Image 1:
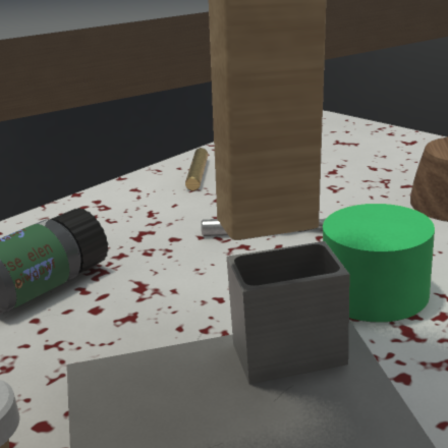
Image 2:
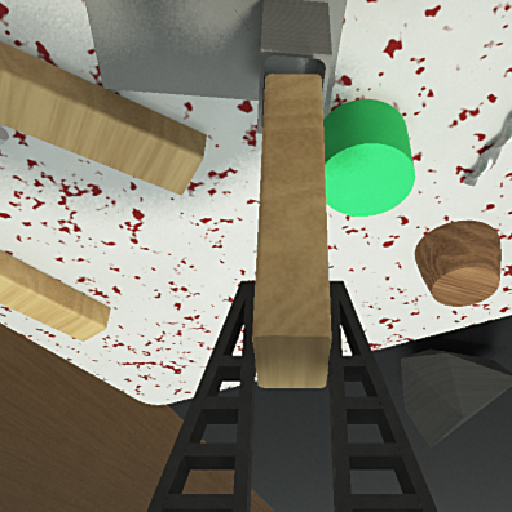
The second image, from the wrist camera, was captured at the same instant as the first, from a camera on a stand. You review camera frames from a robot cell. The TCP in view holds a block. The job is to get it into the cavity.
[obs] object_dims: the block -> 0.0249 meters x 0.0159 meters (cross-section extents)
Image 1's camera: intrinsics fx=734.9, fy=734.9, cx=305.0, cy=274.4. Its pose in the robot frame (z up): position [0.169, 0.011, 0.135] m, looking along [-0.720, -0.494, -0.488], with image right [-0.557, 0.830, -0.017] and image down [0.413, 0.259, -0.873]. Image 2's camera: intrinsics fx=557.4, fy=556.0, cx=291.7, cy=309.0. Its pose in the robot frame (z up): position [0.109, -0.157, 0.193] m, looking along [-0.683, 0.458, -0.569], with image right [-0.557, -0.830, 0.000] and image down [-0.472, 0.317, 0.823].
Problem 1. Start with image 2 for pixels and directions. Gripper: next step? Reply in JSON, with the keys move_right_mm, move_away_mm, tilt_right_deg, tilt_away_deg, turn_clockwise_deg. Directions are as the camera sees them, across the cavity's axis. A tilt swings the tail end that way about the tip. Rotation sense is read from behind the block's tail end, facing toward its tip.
{"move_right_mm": -0.4, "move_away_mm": 4.9, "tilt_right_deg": 0, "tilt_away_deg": -2, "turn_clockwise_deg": 5}
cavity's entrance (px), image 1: [286, 264]
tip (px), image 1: [267, 222]
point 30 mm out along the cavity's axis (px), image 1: [283, 163]
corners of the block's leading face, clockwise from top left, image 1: [215, 217], [299, 205], [321, 227], [232, 241]
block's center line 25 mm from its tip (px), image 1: [267, 133]
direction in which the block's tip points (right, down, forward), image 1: [-0.02, 0.88, 0.48]
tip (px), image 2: [293, 110]
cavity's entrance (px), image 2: [292, 97]
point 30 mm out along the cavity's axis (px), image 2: [292, 160]
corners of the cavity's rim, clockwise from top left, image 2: [265, 54], [327, 59], [315, 135], [261, 131]
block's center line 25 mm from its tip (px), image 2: [293, 170]
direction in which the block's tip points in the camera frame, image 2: [0.00, -0.84, 0.54]
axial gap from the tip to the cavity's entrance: 0.0137 m
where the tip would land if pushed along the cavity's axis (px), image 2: [293, 83]
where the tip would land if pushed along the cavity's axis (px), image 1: [269, 266]
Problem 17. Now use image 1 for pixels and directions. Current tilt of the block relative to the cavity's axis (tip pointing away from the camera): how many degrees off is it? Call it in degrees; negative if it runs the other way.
0
